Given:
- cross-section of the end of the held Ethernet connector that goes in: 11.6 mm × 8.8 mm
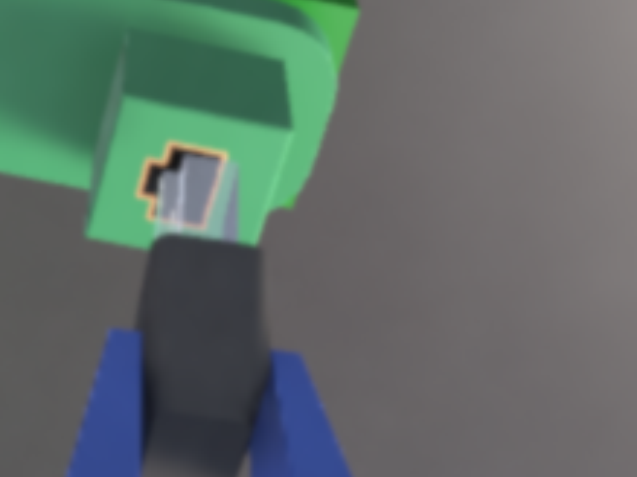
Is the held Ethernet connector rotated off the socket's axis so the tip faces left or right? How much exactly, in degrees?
Right, 2.3 degrees
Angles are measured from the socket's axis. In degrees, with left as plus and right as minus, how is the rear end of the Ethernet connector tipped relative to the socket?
+2.3°
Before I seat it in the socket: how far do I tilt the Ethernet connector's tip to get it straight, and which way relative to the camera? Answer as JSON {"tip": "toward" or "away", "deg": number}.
{"tip": "away", "deg": 7.1}
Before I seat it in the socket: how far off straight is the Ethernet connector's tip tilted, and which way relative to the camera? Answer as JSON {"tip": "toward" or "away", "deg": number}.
{"tip": "toward", "deg": 7.1}
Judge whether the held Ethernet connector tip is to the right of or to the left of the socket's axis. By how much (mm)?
Right, 2.2 mm
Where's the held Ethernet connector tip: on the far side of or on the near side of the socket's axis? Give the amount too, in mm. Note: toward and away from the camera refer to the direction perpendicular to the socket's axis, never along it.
Near side, 7.8 mm
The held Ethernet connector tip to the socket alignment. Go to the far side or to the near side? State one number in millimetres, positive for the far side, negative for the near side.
7.8
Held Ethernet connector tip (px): (203, 190)
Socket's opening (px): (186, 186)
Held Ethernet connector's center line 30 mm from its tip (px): (196, 403)
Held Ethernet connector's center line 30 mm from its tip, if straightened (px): (207, 378)
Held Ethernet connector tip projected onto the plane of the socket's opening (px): (202, 138)
